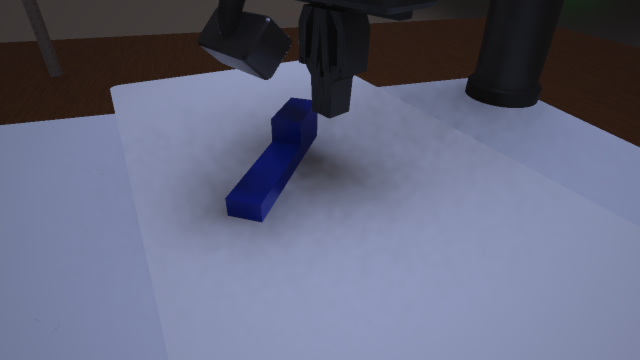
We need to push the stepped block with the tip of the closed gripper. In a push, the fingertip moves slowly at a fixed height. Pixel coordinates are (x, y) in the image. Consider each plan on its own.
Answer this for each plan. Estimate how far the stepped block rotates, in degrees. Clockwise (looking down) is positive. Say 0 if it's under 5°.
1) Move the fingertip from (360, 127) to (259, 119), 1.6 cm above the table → -47
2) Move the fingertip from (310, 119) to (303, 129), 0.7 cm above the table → 0
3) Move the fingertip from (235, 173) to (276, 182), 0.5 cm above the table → -28
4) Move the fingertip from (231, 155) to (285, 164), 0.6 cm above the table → -31
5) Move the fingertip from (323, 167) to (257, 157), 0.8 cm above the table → 35
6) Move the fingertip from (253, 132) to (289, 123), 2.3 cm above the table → 16
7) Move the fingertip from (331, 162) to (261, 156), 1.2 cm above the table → 33
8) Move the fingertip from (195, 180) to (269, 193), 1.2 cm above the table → -24
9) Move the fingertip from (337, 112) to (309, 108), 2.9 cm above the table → -16
